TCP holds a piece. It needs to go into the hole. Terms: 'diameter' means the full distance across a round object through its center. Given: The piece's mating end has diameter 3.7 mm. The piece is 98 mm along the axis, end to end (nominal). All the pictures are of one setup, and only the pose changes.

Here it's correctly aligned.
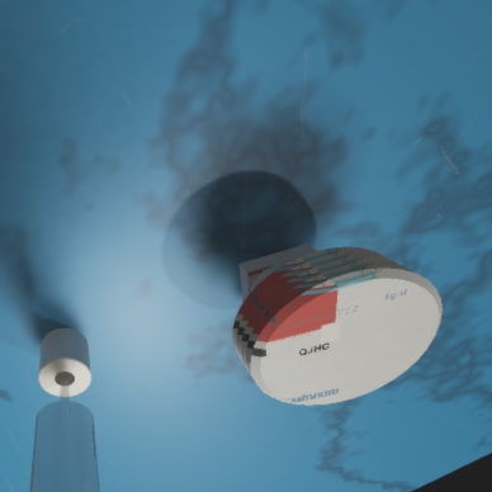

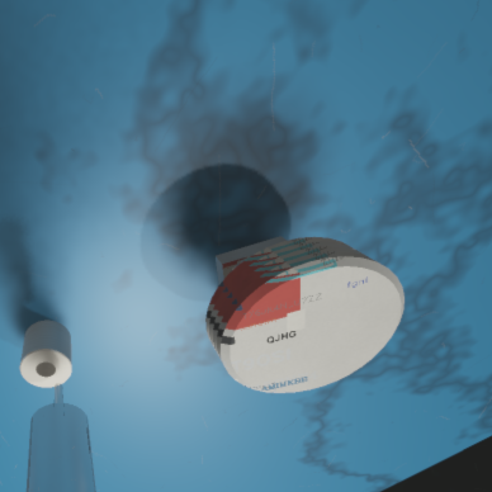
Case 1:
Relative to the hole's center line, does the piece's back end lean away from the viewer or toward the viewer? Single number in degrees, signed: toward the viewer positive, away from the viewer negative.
2
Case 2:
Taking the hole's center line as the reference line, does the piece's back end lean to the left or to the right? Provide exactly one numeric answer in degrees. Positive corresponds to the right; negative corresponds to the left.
2
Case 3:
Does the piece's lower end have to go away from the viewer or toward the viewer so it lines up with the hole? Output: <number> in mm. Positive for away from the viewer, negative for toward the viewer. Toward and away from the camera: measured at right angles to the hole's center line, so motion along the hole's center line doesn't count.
-2.9
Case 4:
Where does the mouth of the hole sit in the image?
x=45, y=369
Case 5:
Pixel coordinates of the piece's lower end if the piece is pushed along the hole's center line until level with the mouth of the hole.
x=58, y=375

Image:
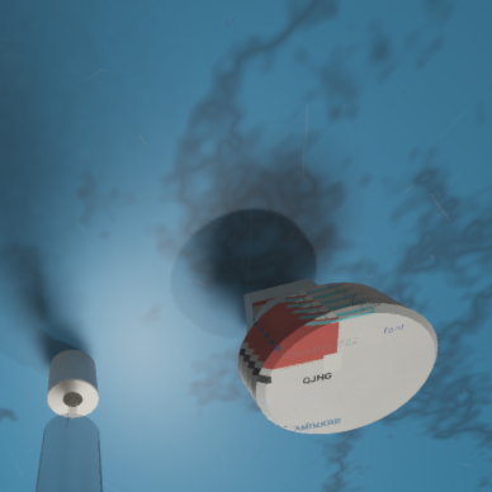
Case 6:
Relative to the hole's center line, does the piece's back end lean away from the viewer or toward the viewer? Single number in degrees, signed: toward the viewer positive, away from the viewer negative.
6
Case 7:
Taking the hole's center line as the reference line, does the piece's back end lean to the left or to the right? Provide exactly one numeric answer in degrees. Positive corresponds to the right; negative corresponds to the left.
-1
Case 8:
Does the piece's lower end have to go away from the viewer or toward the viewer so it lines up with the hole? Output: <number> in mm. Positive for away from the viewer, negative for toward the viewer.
-1.5
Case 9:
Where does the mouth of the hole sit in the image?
x=72, y=399
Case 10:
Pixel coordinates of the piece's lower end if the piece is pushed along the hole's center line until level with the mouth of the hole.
x=72, y=402

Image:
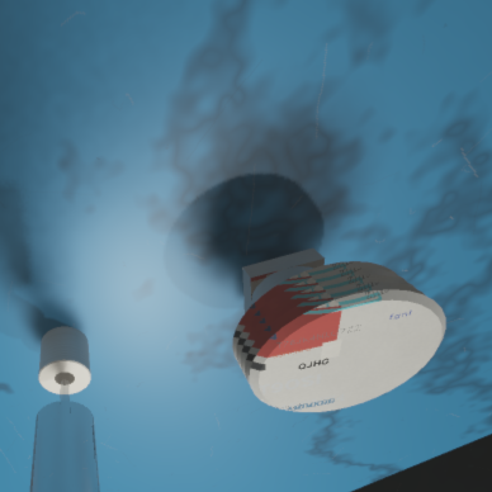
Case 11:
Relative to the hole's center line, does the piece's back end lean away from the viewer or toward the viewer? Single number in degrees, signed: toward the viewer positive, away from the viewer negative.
5
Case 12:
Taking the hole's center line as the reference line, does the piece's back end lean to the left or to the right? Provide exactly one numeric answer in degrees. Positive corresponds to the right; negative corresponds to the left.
0
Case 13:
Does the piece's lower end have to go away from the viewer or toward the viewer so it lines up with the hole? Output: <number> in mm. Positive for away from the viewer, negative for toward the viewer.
1.2
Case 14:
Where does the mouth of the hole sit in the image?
x=64, y=378
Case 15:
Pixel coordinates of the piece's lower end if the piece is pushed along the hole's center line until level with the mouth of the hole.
x=64, y=376

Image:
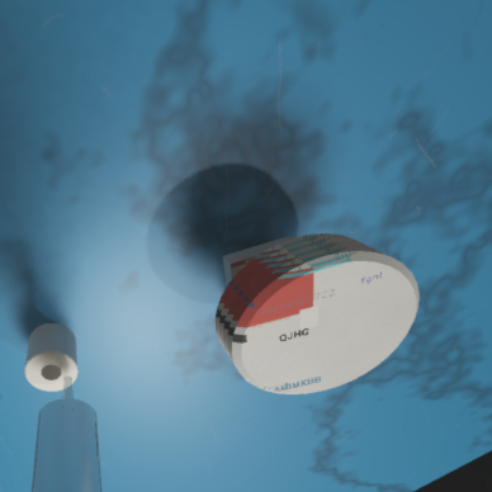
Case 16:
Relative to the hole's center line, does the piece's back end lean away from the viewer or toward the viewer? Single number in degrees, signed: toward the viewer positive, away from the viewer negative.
-4
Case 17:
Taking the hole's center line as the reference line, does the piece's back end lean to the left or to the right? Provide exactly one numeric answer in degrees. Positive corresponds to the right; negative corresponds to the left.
-1
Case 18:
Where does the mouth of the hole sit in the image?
x=51, y=372
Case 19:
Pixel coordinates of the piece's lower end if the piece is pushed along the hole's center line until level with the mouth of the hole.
x=68, y=372
